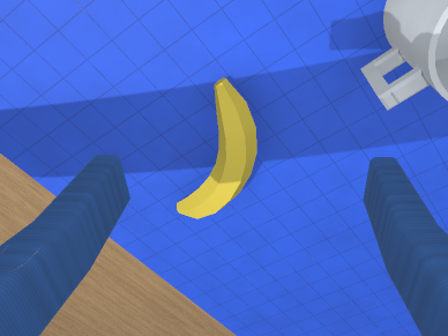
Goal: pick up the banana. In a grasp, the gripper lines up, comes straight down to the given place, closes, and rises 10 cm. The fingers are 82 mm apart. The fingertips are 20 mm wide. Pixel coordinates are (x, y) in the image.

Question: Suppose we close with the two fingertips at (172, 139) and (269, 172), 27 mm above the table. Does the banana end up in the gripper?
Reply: No.
